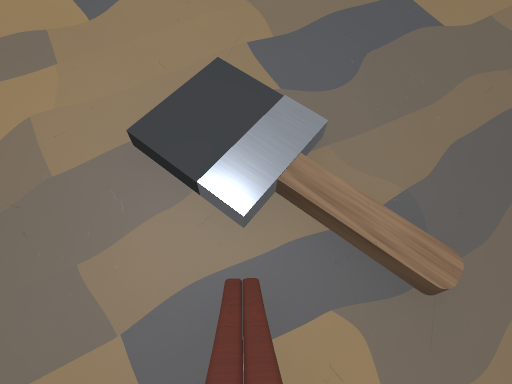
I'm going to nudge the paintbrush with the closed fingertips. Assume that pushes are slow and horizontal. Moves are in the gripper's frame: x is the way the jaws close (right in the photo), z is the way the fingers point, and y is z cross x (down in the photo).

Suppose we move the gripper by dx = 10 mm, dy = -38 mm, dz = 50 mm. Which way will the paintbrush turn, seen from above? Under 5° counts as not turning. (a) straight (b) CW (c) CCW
b
